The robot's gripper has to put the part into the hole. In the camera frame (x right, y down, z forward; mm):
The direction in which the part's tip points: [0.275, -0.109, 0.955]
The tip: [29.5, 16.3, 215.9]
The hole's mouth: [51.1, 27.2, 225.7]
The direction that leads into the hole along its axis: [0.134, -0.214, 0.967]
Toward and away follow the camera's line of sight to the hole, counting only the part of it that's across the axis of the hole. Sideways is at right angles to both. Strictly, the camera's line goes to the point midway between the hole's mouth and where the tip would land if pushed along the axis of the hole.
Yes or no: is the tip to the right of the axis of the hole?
no
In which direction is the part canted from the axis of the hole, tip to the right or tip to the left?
right
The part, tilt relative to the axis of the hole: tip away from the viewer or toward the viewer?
away
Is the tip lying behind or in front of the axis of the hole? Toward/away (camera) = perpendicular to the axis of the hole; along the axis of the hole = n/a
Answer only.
in front
